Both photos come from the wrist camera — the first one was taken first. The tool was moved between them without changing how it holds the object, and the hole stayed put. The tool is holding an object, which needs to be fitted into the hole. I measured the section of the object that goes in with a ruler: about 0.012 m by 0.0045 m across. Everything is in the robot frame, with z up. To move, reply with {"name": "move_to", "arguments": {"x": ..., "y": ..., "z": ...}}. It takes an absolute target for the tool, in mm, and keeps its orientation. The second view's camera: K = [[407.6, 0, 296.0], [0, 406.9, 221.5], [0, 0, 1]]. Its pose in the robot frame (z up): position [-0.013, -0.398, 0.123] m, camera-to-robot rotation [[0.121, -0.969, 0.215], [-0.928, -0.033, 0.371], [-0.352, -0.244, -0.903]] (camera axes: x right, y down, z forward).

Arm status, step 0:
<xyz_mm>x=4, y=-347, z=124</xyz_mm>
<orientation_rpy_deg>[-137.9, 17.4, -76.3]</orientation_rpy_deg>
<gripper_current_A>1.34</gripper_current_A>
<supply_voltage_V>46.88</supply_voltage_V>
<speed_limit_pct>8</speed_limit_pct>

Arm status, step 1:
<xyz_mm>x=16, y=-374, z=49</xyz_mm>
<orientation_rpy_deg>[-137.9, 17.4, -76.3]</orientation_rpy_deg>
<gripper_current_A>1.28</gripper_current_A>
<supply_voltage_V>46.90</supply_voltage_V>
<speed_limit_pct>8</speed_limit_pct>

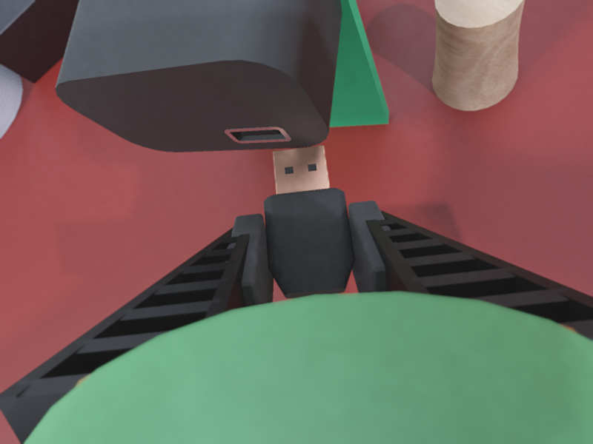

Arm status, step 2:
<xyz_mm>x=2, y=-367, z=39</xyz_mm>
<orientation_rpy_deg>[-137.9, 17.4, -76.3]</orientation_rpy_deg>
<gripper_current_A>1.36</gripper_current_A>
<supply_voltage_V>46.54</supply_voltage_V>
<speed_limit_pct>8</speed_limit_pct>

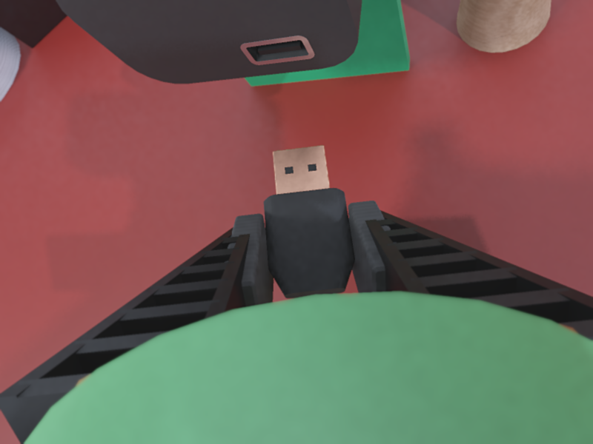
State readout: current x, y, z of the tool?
x=2, y=-367, z=39
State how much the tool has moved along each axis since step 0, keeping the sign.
x=-2, y=-20, z=-85
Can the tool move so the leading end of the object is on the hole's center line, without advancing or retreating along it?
{"name": "move_to", "arguments": {"x": 2, "y": -367, "z": 56}}
